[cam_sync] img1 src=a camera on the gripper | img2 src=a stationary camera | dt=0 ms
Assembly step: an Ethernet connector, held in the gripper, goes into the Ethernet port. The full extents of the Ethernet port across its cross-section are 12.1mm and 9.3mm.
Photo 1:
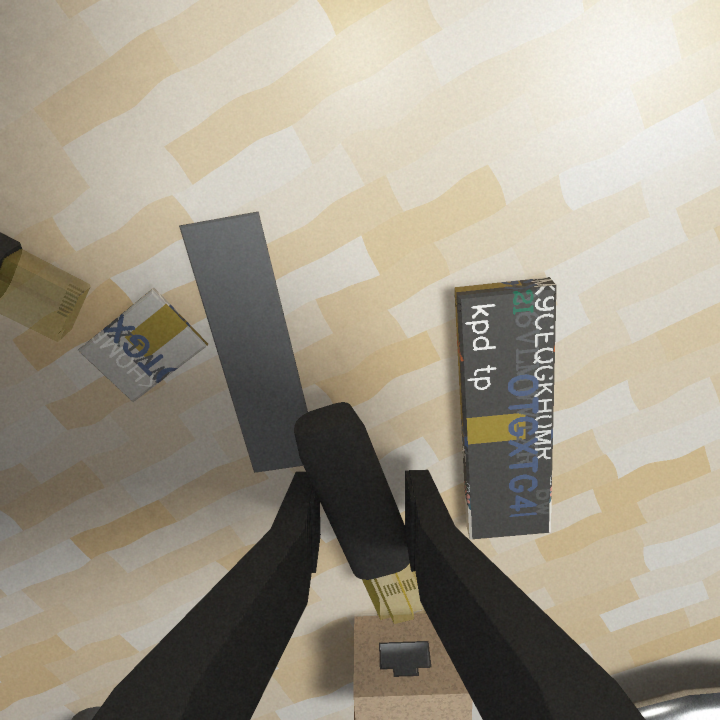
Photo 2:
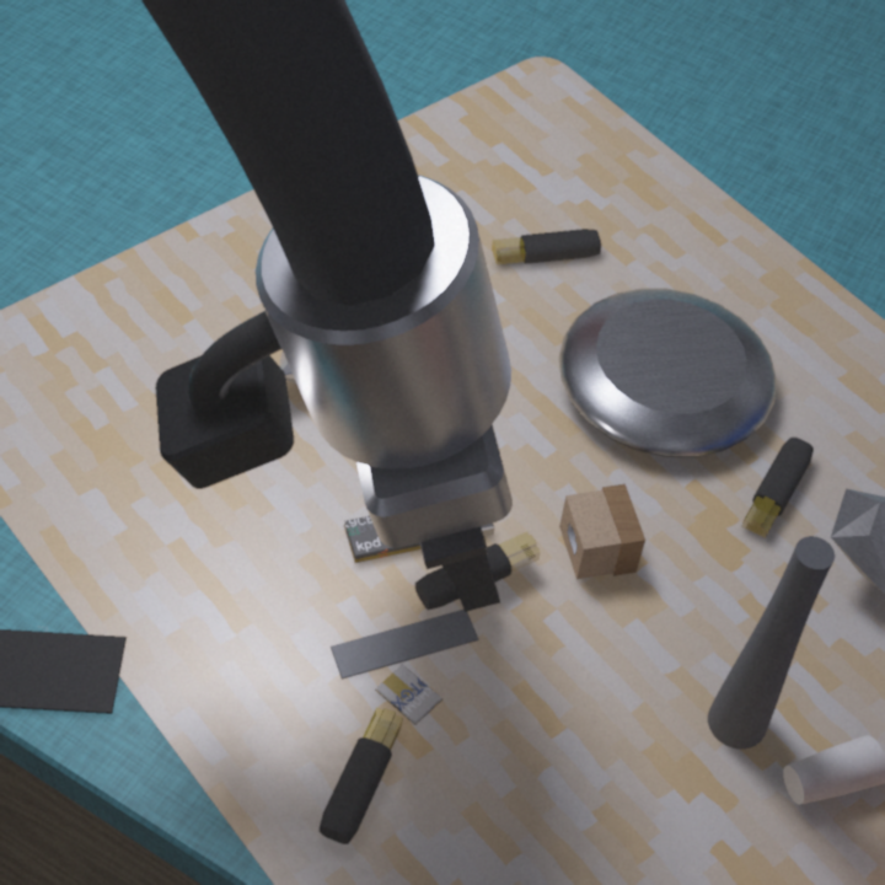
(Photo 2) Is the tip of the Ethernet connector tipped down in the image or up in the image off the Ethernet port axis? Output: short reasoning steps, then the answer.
Tip at [533, 545]
50 mm back along its center line: [432, 591]
If it were straight, that would be at [420, 563]
The difference has a component of 29.4 px down in the image
At about 2.36 px/mm, that's 29.4 / 2.36 = 12.5 mm
Its back end leans asin(12.5 / 50) = 14° that way, so its tip points up in the image
Final answer: Up
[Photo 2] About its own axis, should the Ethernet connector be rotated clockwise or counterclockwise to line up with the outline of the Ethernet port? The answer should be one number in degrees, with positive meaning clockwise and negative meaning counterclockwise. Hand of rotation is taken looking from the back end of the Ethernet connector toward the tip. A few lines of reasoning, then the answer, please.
Across its tip, its midline runs from [526, 535] to [540, 555]
Matched to the Ethernet port, that would run from [526, 535] to [540, 555]
So it's rolled about 0°
Final answer: 0
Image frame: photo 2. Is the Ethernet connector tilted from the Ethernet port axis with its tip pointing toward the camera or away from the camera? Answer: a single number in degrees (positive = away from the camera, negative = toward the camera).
8
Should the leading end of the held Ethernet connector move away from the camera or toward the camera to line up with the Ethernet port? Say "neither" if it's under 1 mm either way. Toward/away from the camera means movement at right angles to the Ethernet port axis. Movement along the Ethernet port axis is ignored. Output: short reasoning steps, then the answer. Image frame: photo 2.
Photo 2: tip at [533, 545], Ethernet port at [572, 539]
Photo 1: tip at [403, 604], Ethernet port at [404, 654]
Let g be the gap along the axis, d the offset away from photo 2's camera, and s the offset downward in photo 2
s ≈ 0.1 mm
In photo 2 it looks 17.0 mm out along the axis: 0.97 g + 0.25 d = 17.0
In photo 1 it looks 11.1 mm out along the axis: 0.63 g + 0.68 d + 0.39 s = 11.1
Solving: g = 17.5 mm, d = 0.0 mm
Final answer: neither
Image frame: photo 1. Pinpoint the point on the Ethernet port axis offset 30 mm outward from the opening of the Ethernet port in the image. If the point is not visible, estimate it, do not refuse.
[401, 566]
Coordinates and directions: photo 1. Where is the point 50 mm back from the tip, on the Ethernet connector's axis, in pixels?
[331, 438]
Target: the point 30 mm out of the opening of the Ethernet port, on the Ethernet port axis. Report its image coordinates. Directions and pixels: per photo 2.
[505, 549]
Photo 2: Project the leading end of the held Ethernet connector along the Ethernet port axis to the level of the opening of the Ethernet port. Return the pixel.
[572, 539]
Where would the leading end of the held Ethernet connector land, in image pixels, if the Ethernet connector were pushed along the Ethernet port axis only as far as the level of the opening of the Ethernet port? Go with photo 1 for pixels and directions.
[404, 654]
